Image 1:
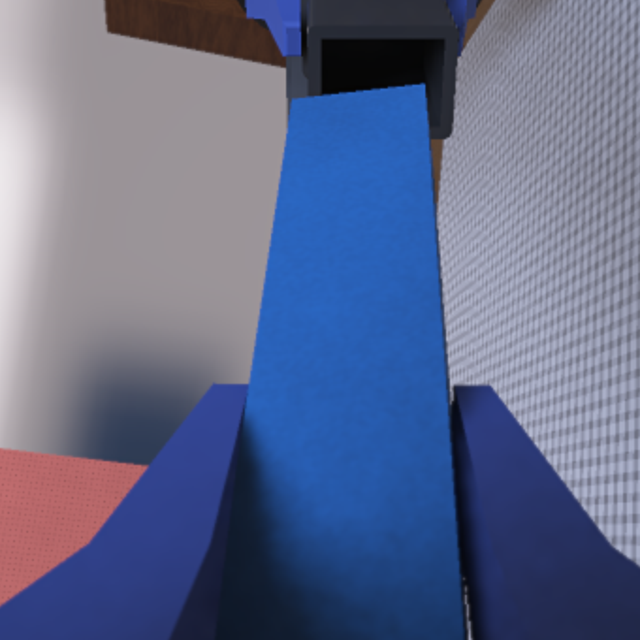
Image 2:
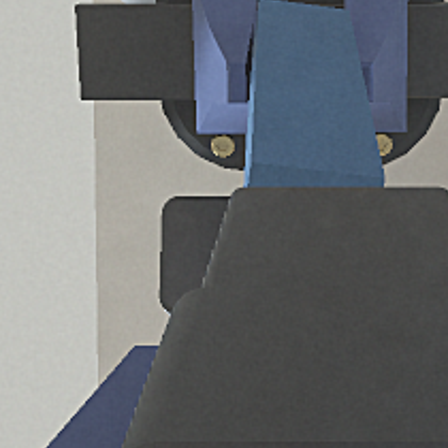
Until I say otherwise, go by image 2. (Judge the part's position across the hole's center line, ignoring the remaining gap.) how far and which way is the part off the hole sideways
3.6 mm left

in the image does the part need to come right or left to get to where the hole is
right

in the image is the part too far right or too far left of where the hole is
too far left

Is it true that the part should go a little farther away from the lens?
No

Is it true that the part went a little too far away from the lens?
Yes

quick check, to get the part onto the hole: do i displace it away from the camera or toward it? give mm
toward the camera, 2.3 mm

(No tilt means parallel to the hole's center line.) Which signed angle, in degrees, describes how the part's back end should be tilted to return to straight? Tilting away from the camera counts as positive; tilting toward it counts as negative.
+8°

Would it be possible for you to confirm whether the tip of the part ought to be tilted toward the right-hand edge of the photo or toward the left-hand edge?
It ought to be tilted toward the left-hand edge.

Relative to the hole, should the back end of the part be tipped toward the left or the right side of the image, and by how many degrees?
Toward the right side, 3 degrees
